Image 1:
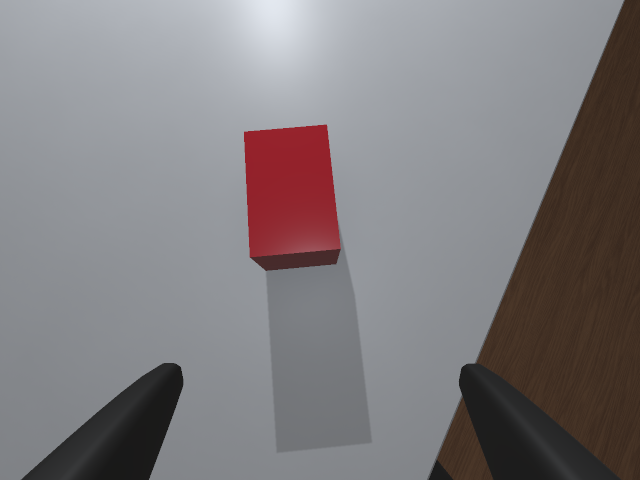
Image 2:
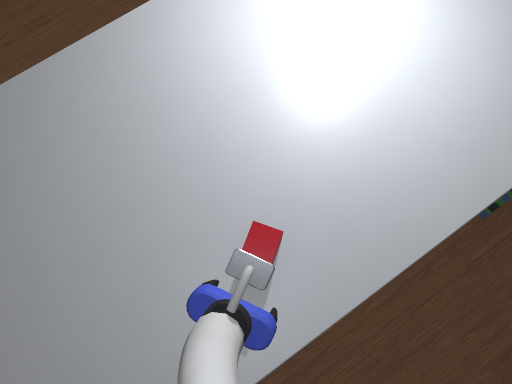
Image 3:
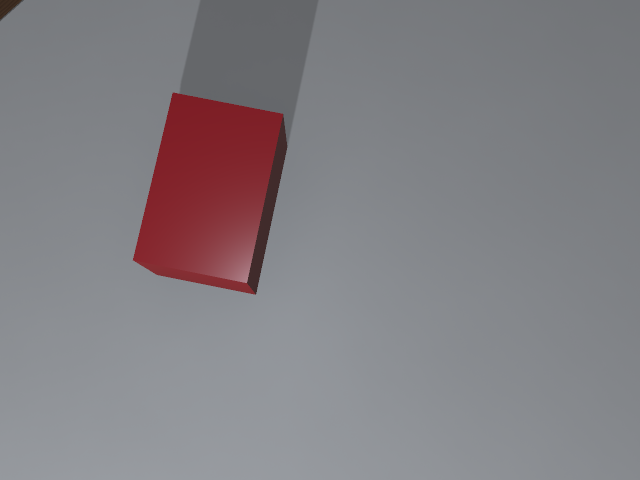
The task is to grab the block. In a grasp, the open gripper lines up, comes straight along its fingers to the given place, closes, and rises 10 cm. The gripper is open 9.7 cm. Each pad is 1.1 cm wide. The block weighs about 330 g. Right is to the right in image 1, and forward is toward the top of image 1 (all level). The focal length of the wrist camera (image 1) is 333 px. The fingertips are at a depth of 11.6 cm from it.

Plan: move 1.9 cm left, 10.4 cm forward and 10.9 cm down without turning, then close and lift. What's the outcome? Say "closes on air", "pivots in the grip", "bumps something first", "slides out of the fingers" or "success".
success

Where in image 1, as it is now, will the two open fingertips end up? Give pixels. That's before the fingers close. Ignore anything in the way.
(229, 199) and (360, 199)

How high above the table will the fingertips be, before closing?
5.0 cm

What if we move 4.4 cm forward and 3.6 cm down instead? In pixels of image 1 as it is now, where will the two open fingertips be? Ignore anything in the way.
(220, 266) and (421, 266)

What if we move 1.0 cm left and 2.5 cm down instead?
(183, 364) and (413, 364)

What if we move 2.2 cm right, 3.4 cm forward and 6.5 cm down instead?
(274, 290) and (446, 290)

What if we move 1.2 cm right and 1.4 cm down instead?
(227, 368) and (476, 368)
